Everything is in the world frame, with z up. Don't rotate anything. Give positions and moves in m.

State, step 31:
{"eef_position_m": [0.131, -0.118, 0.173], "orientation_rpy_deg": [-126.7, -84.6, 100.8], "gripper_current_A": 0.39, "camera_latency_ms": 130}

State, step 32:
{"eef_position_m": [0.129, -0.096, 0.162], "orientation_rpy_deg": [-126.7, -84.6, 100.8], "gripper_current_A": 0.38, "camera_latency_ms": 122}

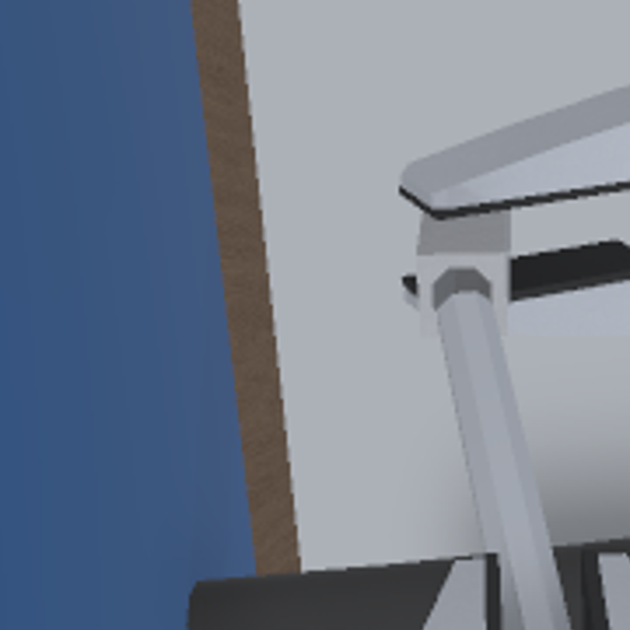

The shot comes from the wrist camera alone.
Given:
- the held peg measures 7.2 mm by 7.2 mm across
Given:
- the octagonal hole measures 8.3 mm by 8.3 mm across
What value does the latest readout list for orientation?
[-126.7, -84.6, 100.8]
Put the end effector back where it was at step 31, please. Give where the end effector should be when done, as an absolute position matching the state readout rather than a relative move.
[0.131, -0.118, 0.173]
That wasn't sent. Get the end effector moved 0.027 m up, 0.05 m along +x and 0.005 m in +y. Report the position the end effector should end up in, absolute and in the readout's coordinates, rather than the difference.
[0.179, -0.091, 0.189]
